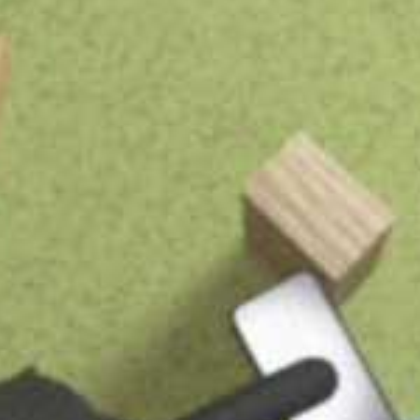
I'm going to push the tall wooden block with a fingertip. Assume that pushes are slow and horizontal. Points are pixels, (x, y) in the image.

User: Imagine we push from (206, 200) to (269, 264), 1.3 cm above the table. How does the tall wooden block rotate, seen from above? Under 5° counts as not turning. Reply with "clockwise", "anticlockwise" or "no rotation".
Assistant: anticlockwise
